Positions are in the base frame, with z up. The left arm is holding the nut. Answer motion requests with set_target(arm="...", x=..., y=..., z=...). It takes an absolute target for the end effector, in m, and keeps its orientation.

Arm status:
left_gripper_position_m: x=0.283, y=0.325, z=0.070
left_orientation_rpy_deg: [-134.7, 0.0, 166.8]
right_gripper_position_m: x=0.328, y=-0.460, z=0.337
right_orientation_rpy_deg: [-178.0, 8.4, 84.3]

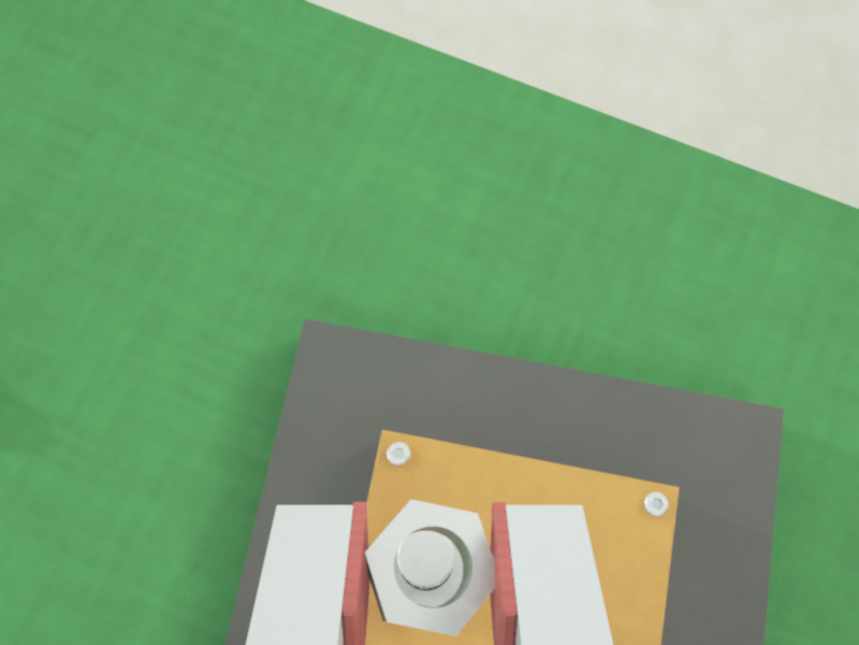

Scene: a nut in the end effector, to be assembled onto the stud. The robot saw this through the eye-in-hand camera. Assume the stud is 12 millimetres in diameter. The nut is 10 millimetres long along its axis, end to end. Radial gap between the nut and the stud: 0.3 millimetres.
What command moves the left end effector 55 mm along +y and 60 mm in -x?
set_target(arm="left", x=0.223, y=0.380, z=0.070)
